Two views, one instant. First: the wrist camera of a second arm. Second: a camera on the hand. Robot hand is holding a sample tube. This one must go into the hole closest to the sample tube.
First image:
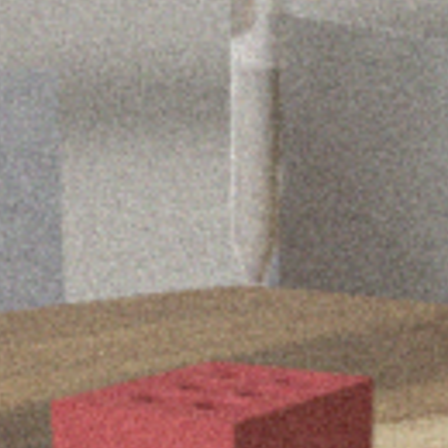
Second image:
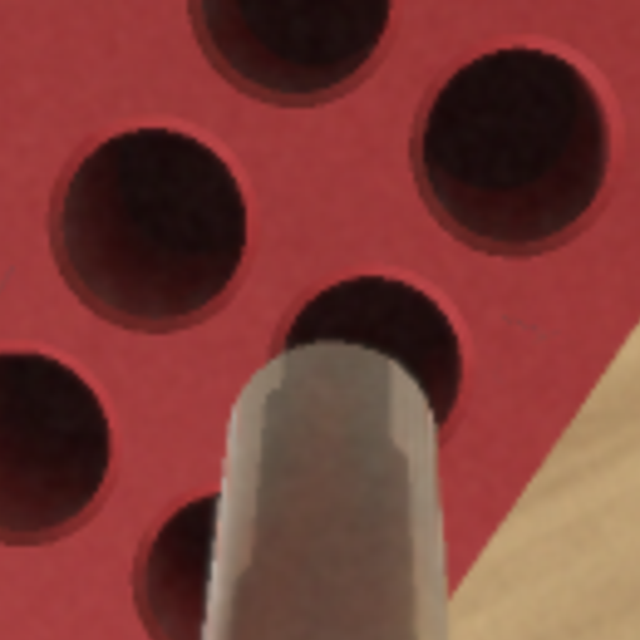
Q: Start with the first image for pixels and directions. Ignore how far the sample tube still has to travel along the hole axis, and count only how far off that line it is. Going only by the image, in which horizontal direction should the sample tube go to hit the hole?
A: Rightward
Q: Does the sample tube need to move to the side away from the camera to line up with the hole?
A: No
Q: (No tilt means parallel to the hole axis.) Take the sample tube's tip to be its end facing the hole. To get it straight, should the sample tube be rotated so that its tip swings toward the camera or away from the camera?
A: Toward the camera
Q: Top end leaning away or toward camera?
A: toward
